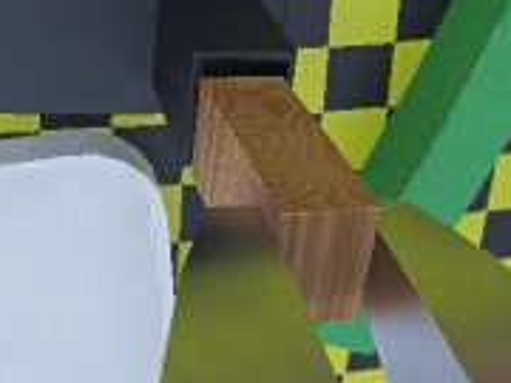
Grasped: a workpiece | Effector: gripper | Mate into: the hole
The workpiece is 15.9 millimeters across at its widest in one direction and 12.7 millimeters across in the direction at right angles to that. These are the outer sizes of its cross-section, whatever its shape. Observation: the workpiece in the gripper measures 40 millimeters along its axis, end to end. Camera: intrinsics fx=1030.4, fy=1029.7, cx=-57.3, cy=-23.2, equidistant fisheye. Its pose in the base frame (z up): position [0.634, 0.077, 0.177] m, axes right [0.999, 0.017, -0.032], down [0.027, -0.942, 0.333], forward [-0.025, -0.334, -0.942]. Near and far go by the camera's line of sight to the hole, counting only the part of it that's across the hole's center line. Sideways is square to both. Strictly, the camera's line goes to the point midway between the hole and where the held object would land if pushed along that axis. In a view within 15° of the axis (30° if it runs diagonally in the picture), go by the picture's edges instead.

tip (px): (235, 125)
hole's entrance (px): (239, 111)
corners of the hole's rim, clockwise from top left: (201, 60), (289, 60), (275, 159), (190, 161)
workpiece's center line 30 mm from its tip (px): (297, 227)
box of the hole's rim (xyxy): [190, 60, 289, 161]
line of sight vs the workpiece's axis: 30.3 degrees
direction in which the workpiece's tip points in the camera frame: [-0.01, -0.30, 0.95]
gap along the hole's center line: 4 mm
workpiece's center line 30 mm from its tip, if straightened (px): (287, 235)
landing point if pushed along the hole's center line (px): (229, 112)
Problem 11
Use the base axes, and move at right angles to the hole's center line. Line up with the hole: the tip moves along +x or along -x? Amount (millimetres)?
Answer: +x, 2 mm
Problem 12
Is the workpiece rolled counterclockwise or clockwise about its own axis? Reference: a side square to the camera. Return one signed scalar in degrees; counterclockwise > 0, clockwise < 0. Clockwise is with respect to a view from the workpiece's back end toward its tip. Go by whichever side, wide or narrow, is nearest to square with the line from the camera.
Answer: -34.1
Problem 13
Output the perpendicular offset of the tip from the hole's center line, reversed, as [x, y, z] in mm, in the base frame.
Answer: [1.6, 0.1, 0.0]
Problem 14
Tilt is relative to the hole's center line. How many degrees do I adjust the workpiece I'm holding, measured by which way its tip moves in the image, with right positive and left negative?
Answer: 2.9°
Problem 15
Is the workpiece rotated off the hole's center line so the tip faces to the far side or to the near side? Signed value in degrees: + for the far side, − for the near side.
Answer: 0.8
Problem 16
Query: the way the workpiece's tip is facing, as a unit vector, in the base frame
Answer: [-0.04, -0.04, -1.00]
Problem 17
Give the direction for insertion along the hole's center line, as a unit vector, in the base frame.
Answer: [0.00, 0.00, -1.00]
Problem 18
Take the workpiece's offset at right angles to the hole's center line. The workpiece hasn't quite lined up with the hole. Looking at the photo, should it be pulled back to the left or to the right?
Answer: It should be pulled back to the right.
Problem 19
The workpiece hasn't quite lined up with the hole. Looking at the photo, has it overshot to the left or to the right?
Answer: It has overshot to the left.
